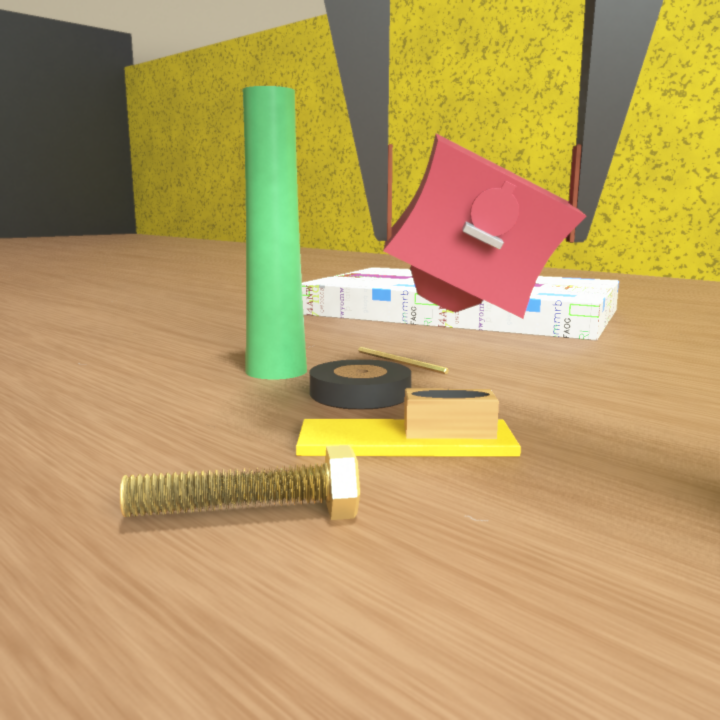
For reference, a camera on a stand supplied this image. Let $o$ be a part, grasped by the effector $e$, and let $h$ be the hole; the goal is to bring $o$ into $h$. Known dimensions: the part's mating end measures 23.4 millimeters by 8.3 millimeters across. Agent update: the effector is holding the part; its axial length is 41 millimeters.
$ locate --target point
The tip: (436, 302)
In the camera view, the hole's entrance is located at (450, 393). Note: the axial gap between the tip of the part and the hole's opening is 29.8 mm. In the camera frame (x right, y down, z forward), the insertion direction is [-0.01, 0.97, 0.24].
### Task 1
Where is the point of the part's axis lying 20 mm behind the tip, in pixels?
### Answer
(470, 241)
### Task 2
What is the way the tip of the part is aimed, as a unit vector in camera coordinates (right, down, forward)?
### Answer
[-0.43, 0.82, 0.38]
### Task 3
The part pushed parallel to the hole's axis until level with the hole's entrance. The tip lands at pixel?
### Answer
(433, 401)
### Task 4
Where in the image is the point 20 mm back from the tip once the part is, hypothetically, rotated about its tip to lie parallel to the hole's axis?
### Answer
(438, 232)
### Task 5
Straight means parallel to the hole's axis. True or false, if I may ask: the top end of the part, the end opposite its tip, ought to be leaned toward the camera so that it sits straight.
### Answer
False
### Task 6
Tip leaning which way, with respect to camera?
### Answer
Away from the camera.
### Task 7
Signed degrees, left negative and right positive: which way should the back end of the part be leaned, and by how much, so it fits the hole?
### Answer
-26°
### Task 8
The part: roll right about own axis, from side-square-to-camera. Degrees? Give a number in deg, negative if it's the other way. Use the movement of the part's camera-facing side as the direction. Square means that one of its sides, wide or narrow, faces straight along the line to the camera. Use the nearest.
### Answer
+10
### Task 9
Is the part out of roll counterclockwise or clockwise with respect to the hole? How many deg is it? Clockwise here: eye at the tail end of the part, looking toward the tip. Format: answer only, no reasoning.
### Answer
2 deg clockwise
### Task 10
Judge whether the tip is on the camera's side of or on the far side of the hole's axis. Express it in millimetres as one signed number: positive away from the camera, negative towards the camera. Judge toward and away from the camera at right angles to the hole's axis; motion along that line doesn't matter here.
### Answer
-8
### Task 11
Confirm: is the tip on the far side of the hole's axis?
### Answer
No
